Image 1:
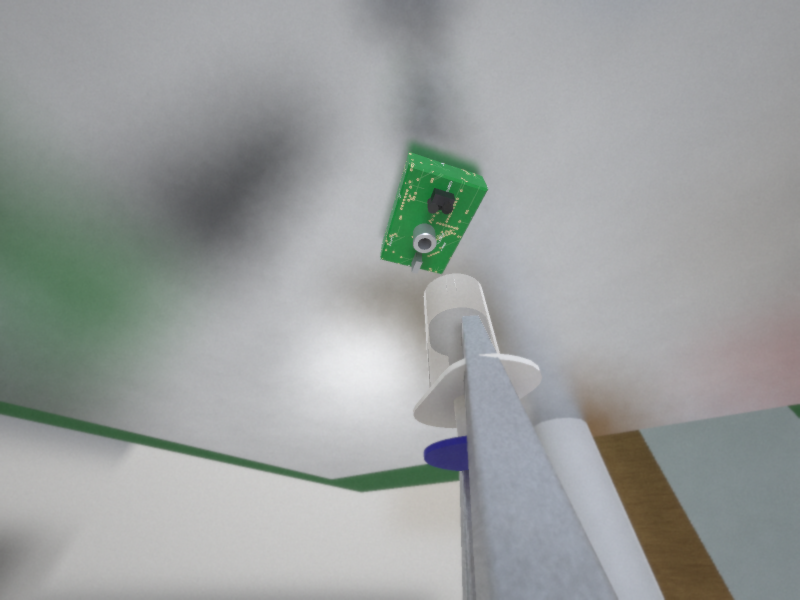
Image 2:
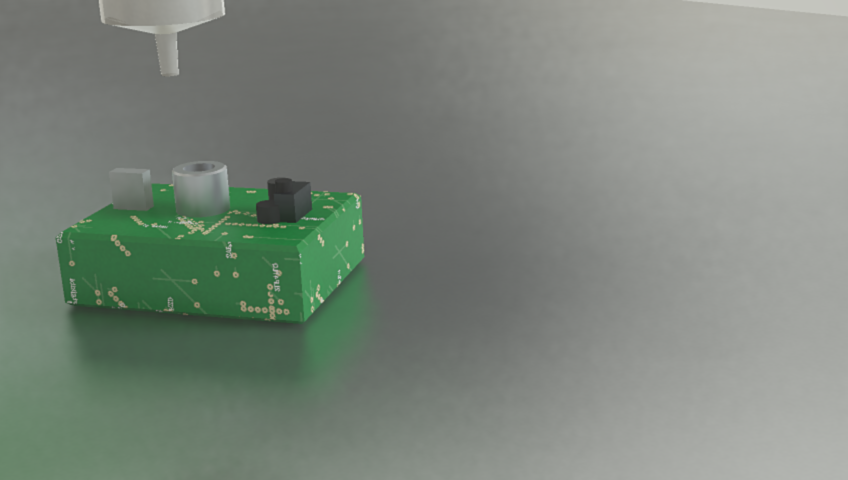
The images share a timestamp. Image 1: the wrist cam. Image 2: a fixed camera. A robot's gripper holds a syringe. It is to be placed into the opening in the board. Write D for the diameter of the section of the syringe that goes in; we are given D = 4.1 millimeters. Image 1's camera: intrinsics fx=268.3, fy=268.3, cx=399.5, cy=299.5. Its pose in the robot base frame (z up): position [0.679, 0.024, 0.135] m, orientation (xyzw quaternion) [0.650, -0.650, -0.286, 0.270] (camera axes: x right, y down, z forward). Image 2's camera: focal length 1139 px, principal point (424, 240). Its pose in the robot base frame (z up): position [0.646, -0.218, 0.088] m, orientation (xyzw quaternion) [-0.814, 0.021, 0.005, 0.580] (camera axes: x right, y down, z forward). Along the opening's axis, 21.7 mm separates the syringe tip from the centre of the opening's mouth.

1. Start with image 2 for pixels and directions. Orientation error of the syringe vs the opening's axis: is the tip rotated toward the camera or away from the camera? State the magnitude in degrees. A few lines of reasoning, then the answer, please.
Tip at (170, 74)
10 mm back along its center line: (164, 23)
If it were straight, that would be at (164, 23)
The difference has a component of 0.0 px away from the camera
At about 0.7 px/mm, that's 0.0 / 0.7 = 0.0 mm
Its back end leans asin(0.0 / 10) = 0° that way
So: 0 degrees

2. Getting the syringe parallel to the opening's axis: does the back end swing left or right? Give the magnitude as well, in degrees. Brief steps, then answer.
Tip at (170, 74)
10 mm back along its center line: (164, 23)
If it were straight, that would be at (164, 23)
The difference has a component of 0.0 px left
At about 5.28 px/mm, that's 0.0 / 5.28 = 0.0 mm
Its back end leans asin(0.0 / 10) = 0° that way
So: 0 degrees

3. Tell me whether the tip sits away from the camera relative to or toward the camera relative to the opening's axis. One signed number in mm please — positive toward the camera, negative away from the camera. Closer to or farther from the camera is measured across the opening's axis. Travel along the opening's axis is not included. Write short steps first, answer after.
Image 2: tip at (170, 74), opening at (199, 167)
Image 1: tip at (449, 277), opening at (424, 244)
Let g be the gap along the axis, d the offset away from image 2's camera, and s the offset to the right in image 2
s ≈ -3.9 mm
In image 2 it looks 18.6 mm out along the axis: 0.97 g + 0.25 d = 18.6
In image 1 it looks 9.7 mm across the axis (right is positive): -1.0 d - 0.07 s = 9.7
Solving: g = 21.6 mm, d = -9.4 mm
So: 9.4
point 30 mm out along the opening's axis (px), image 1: (427, 286)
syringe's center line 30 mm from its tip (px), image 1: (458, 332)
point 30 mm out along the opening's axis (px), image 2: (184, 24)
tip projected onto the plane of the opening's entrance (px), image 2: (181, 180)
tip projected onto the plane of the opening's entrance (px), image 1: (444, 247)
